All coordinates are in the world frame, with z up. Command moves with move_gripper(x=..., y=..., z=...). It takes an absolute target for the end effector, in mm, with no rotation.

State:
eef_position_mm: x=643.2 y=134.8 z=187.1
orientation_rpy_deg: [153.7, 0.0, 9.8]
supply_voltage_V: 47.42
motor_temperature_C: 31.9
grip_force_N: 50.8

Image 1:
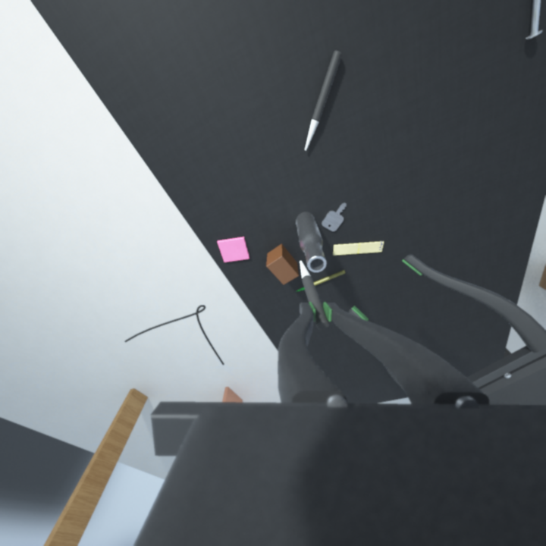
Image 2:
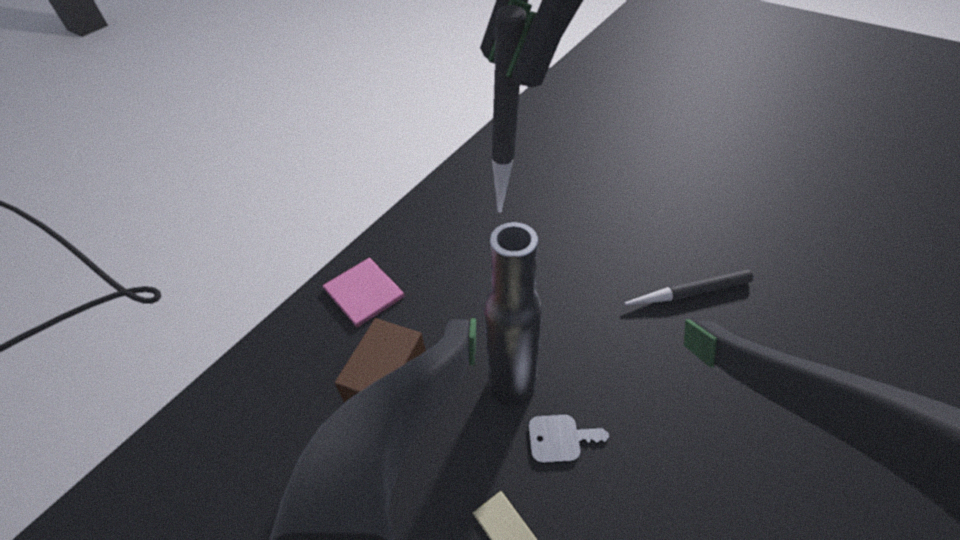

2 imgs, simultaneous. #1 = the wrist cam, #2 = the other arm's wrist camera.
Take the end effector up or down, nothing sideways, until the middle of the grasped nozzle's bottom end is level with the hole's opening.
move_gripper(x=643.2, y=134.8, z=186.9)
